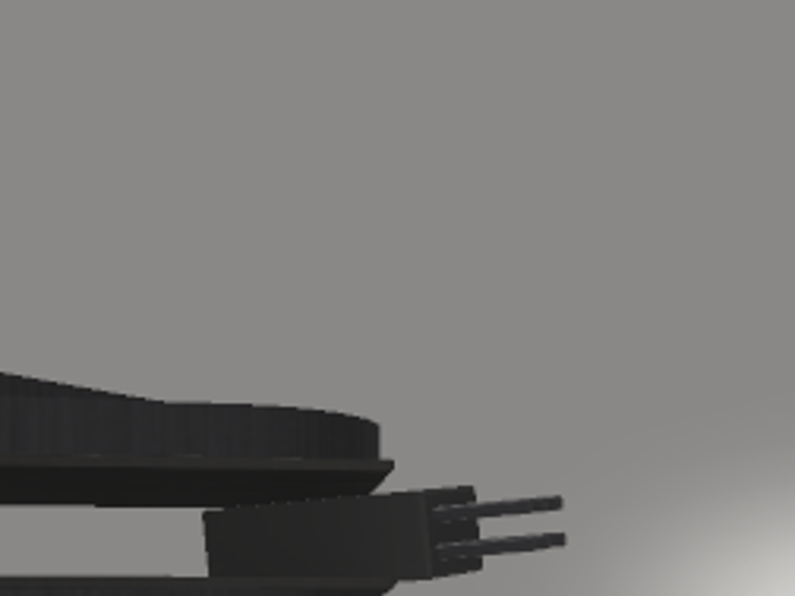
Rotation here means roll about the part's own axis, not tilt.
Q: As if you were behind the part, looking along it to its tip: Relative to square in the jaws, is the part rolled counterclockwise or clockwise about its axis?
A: clockwise
